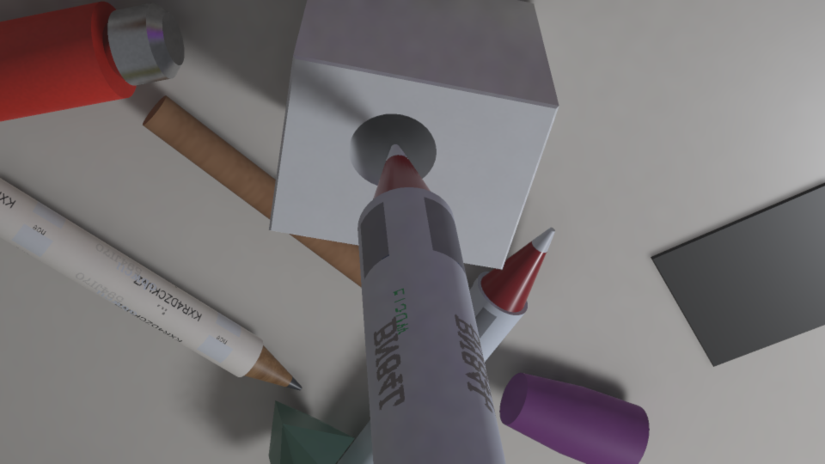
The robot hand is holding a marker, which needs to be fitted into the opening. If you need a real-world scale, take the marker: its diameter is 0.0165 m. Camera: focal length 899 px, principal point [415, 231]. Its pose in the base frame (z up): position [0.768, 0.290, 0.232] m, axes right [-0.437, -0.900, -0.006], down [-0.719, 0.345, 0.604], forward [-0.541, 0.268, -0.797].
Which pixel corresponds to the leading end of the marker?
[395, 148]
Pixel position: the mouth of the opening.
[392, 152]
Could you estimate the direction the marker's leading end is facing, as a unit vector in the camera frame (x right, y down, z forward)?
[-0.09, -0.61, 0.79]
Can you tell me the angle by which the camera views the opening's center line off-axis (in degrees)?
32
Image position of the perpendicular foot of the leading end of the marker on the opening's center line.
[392, 159]
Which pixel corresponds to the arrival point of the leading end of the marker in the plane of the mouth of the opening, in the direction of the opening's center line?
[395, 140]
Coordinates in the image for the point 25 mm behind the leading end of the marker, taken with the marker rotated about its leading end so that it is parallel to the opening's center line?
[391, 225]
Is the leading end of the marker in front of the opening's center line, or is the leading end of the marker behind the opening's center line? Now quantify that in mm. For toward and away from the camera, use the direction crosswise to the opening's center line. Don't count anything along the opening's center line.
3 mm in front
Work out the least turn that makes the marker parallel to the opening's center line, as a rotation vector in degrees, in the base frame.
[-5, 3, 0]
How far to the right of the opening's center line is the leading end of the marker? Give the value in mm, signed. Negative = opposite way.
0
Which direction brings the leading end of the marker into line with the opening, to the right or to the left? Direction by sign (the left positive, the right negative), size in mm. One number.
0
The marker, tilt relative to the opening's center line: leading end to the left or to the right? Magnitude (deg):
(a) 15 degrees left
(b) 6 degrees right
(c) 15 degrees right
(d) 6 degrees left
d
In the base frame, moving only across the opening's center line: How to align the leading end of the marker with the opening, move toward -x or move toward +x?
-x
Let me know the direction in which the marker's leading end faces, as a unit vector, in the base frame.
[0.05, 0.08, -1.00]
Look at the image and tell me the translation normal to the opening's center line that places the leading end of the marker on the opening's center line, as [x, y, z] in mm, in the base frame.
[-2.1, 1.7, 0.0]
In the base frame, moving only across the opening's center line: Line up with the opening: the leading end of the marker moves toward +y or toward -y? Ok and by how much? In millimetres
2 mm +y
